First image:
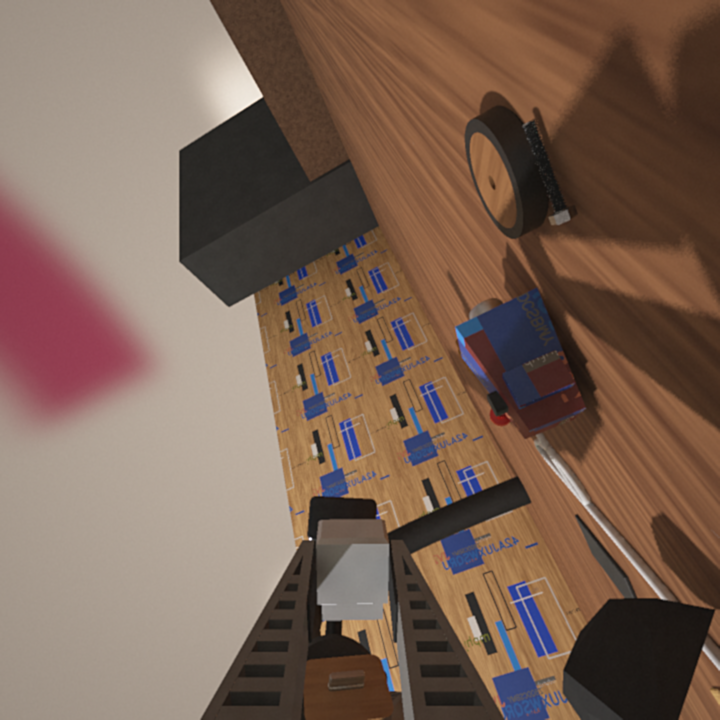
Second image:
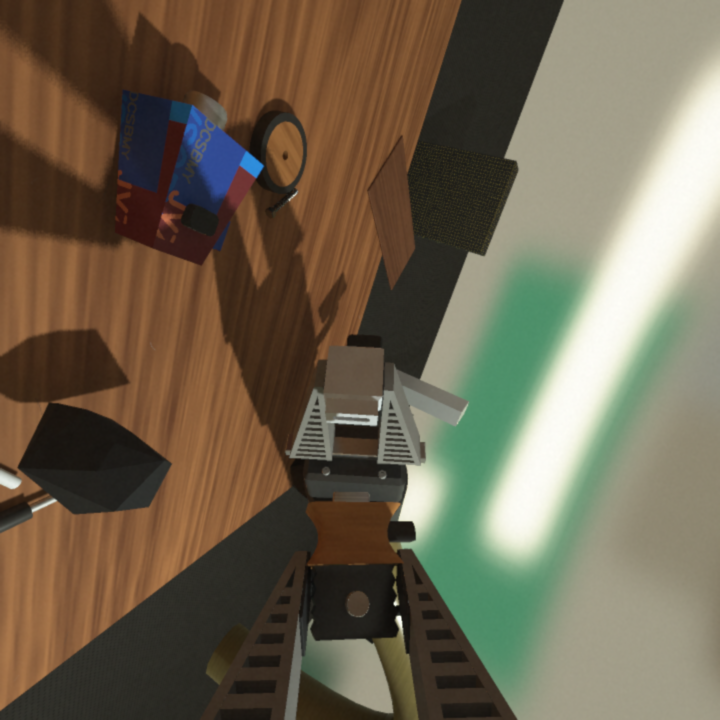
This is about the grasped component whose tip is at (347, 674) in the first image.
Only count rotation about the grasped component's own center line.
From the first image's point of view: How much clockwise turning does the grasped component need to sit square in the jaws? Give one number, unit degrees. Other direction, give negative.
9
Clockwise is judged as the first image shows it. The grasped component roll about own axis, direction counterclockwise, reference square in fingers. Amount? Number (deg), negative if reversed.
9
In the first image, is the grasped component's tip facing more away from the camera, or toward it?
Toward
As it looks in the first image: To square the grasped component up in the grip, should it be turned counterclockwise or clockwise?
Clockwise
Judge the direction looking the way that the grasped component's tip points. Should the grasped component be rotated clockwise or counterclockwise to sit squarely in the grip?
Counterclockwise
